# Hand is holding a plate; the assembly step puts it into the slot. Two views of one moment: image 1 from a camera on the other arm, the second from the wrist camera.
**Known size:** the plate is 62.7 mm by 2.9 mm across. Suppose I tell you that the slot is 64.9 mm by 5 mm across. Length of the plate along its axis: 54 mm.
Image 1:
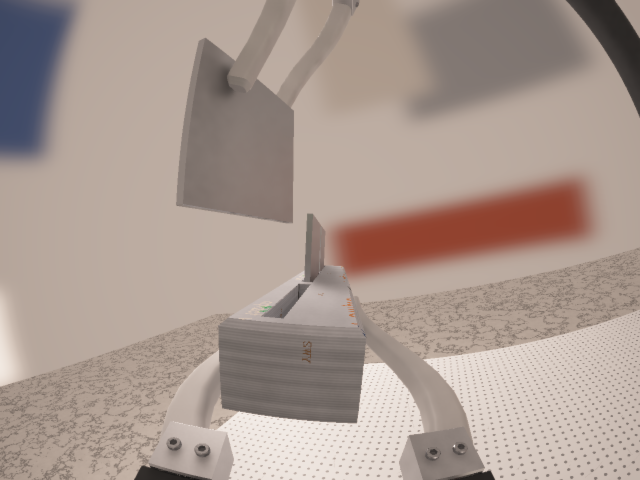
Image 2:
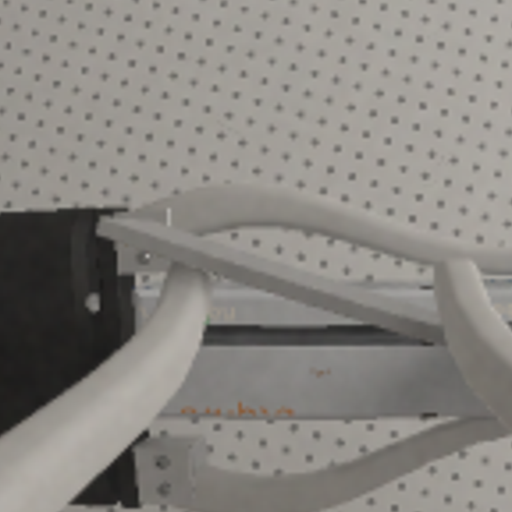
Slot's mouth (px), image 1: (294, 295)
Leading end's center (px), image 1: (248, 216)
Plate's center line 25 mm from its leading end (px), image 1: (250, 147)
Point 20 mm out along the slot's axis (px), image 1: (296, 235)
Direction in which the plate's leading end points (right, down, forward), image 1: [0.00, 1.00, -0.02]
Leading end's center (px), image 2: (293, 274)
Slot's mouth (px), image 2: (296, 336)
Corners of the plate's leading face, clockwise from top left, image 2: (153, 220), (439, 312), (435, 325), (148, 233)
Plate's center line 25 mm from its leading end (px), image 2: (291, 280)
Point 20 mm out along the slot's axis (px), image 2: (295, 350)
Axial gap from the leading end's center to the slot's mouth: 26.0 mm
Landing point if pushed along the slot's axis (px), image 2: (295, 264)
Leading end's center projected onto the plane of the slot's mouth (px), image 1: (245, 291)
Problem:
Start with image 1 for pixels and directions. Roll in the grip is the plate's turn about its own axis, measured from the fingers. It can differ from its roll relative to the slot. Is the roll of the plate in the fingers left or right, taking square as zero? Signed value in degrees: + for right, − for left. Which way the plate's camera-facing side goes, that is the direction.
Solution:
-18
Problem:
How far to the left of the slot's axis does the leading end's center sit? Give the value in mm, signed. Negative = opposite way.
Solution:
16.7
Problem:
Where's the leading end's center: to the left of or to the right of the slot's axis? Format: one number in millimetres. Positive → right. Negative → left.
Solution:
-16.7
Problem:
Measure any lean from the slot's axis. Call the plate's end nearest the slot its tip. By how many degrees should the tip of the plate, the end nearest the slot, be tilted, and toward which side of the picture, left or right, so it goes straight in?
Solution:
3° to the left
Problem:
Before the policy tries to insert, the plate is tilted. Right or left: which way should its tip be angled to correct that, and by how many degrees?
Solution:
Left, 3 degrees
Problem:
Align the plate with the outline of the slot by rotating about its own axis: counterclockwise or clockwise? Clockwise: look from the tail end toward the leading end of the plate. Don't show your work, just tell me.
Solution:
Counterclockwise
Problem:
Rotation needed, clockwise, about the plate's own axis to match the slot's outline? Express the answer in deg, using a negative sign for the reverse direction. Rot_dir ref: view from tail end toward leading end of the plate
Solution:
-18
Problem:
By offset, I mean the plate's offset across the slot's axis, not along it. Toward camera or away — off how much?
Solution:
3.7 mm away from the camera.
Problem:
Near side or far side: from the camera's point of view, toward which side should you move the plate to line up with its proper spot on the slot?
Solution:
Near side
